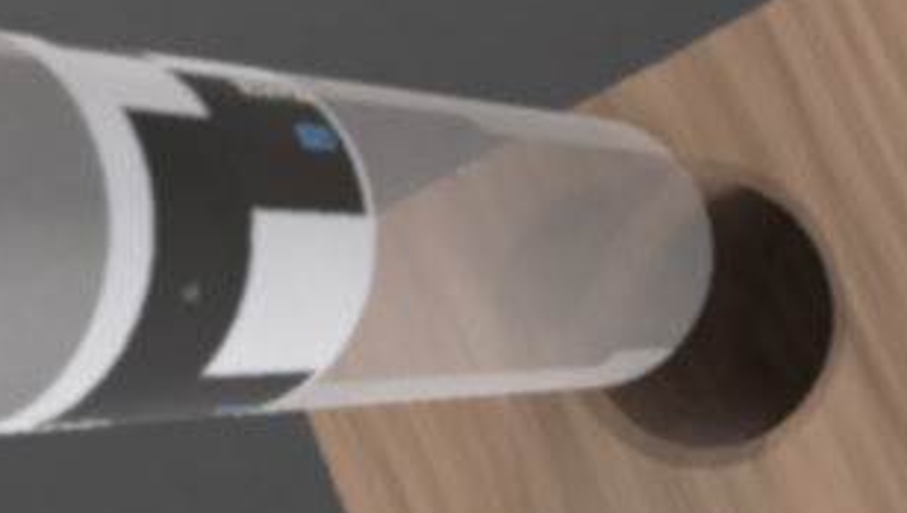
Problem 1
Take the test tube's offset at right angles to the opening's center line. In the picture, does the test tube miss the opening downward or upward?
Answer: It misses upward in the picture.
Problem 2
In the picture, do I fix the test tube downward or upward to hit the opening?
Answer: Fix it downward in the picture.
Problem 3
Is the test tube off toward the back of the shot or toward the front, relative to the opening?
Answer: Toward the back
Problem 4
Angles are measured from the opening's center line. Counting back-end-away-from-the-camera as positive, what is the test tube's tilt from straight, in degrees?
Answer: 2 degrees
